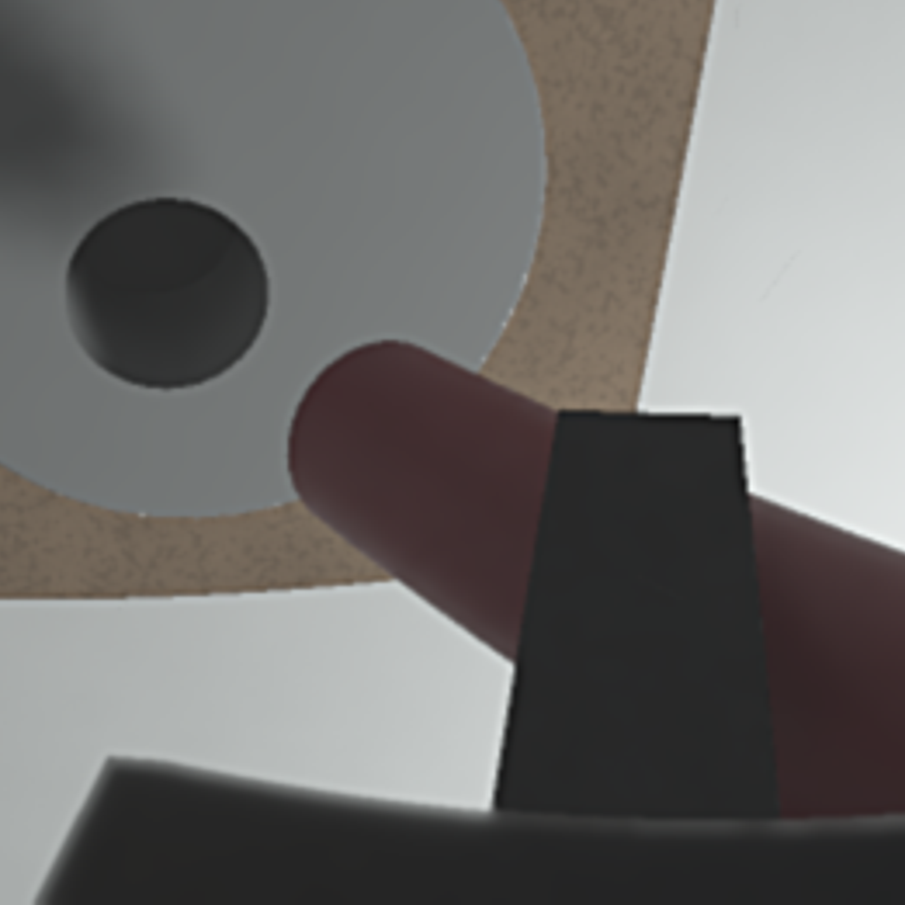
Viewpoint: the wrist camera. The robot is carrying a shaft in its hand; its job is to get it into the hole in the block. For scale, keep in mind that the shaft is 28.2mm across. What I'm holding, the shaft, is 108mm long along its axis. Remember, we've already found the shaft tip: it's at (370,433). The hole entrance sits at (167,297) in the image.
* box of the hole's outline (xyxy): [64, 198, 268, 388]
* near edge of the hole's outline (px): (135,202)
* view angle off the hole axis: 26°
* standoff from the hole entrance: 35.7 mm
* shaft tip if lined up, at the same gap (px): (190,413)
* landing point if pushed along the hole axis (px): (316,320)
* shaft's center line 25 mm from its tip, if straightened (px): (426,540)
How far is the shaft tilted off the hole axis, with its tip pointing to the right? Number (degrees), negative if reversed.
-18
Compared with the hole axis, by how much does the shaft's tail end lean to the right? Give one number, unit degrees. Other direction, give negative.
+18
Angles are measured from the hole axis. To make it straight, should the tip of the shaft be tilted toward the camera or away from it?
The tip should be tilted 5° toward the camera.
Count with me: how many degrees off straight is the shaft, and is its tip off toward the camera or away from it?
5 degrees, away from the camera.
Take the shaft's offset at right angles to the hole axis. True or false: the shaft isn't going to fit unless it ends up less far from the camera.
True
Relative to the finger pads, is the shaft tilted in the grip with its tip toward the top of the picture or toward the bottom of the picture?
down
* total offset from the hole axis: 25.4 mm
